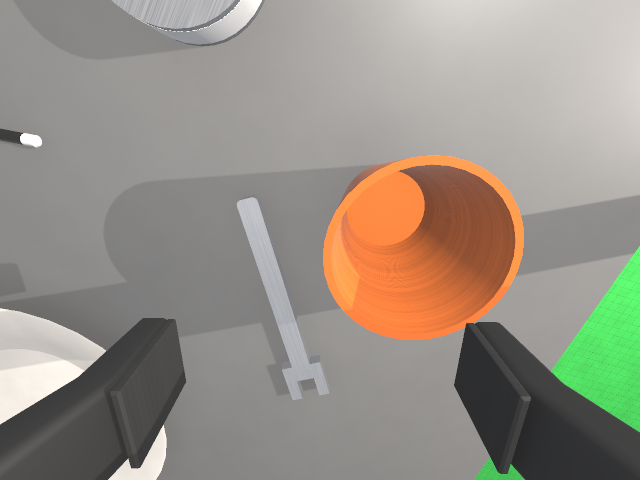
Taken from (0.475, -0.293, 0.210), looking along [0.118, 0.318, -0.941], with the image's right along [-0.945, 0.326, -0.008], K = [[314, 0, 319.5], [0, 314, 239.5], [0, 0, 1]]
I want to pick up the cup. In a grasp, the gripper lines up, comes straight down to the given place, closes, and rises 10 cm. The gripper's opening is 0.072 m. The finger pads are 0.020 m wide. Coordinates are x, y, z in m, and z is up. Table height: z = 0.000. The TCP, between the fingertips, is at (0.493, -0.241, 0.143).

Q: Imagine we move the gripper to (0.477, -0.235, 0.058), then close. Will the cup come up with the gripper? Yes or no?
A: Yes

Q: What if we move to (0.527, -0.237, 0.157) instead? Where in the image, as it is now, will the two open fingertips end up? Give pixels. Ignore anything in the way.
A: (38, 437) and (343, 441)

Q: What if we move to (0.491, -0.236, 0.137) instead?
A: (207, 346) and (462, 350)
